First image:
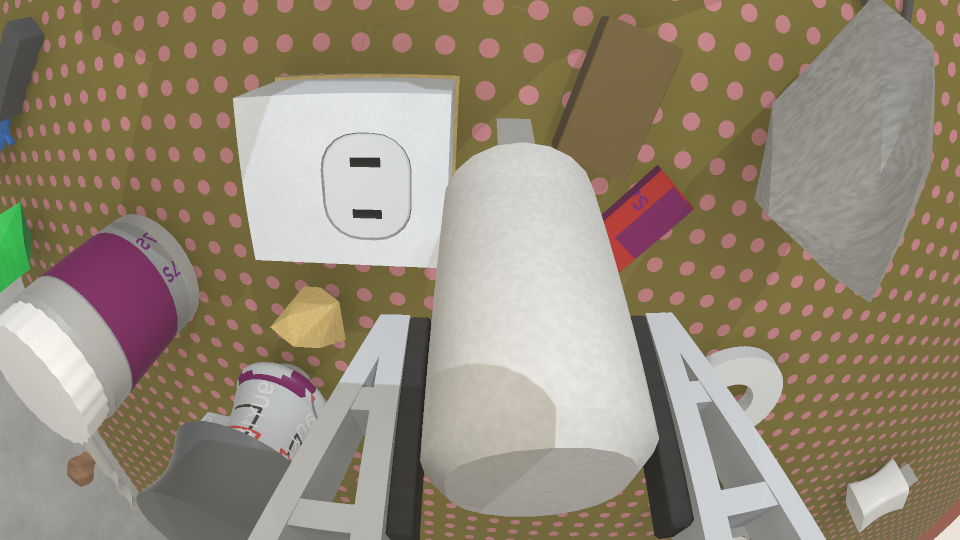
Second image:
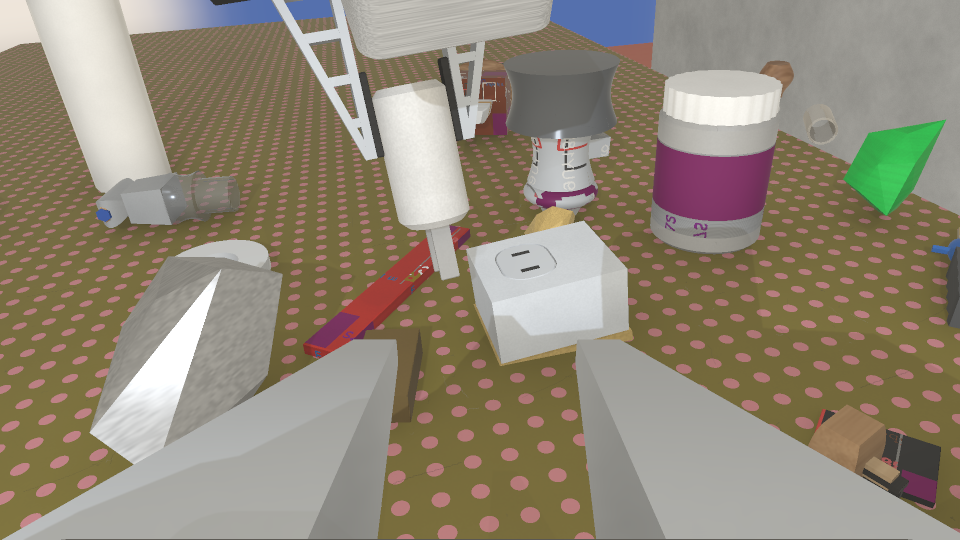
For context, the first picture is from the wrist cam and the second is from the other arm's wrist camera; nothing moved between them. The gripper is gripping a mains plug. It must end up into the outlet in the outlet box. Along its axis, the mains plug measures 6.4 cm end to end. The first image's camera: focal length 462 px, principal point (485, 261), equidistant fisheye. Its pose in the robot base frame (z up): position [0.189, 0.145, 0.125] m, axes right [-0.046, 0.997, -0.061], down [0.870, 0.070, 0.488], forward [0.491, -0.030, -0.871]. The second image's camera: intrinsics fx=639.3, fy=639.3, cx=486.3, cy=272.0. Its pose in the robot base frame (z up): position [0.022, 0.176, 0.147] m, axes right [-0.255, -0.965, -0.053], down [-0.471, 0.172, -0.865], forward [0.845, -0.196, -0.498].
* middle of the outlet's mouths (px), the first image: (365, 188)
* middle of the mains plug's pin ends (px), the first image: (512, 150)
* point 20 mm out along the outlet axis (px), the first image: (344, 225)
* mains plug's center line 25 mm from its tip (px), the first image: (520, 233)
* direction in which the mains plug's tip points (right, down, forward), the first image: [0.00, -0.70, 0.72]
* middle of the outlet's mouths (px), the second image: (525, 260)
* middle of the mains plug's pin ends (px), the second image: (446, 273)
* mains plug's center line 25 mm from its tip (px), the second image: (431, 203)
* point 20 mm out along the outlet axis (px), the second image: (519, 213)
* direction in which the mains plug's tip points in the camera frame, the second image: [0.19, 0.94, 0.28]
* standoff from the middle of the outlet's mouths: 11 mm
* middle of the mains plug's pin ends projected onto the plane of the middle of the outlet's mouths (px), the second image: (451, 298)
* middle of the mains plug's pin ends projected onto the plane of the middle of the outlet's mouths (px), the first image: (508, 137)
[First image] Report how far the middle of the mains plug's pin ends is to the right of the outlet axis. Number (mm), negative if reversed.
28
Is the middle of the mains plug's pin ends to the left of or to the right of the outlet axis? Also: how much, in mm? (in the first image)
28 mm right
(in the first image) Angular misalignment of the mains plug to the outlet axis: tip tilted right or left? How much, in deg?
3° left
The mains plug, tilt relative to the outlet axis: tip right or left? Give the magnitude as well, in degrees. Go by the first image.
3° left
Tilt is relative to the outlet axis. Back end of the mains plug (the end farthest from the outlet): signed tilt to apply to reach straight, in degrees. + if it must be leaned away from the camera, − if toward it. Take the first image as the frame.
-14°
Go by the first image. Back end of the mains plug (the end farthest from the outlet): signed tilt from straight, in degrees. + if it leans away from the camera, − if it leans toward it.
14°
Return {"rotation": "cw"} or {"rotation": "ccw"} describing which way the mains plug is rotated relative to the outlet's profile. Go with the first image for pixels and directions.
{"rotation": "ccw"}
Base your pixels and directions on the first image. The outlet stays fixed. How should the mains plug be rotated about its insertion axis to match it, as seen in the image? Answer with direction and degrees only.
clockwise 4 degrees
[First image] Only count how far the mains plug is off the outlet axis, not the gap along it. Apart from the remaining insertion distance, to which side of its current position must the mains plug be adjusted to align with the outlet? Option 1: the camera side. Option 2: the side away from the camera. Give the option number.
2
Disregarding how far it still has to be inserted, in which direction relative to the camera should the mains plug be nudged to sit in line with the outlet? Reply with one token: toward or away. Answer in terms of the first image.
away
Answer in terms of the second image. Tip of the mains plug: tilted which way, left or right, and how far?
2° to the right
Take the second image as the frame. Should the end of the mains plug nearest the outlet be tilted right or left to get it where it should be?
left
